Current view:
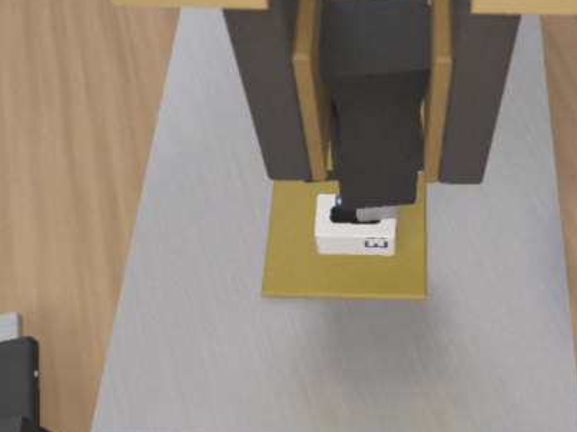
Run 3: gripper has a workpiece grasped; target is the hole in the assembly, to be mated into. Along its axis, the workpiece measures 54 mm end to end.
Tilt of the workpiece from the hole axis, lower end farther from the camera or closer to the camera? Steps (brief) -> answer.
If it were straight, the workpiece would be seen about 33° from end-on
It's seen about 31° from end-on
Its upper end leans 33 - 31 = 2° closer to the camera, so its lower end points farther from the camera
So: Farther

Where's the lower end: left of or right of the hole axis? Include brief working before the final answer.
Lower end at (378, 214), hole at (355, 214)
Gap along the axis ≈ 0.2 mm
Pushed straight in, it lands at (378, 214)
Its miss has a component of 22.5 px right
Scale that way ≈ 4.41 px/mm
Offset = 22.5 / 4.41 = 5.1 mm
So: Right

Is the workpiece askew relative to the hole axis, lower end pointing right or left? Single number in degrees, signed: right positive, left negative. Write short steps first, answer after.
Lower end at (378, 214)
50 mm back along its center line: (375, 51)
If it were straight, that would be at (375, 43)
The difference has a component of 0.5 px left
At about 6.26 px/mm, that's 0.5 / 6.26 = 0.1 mm
Its upper end leans asin(0.1 / 50) = 0° that way
So: 0

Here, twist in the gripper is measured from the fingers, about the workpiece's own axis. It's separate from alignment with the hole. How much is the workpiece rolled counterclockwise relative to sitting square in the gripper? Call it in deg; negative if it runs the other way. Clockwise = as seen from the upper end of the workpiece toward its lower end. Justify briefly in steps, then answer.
Across its lower end, its midline runs from (357, 216) to (398, 212)
Square in the fingers, that would run from (357, 213) to (398, 214)
So it's rolled about 7° counterclockwise
So: 7

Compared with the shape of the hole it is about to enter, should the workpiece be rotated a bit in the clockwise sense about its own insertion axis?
Yes

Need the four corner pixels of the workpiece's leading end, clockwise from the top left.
(357, 210), (398, 207), (399, 218), (358, 221)

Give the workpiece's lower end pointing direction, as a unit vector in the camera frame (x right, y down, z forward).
[0.00, 0.40, 0.92]

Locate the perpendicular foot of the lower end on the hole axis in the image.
(355, 214)
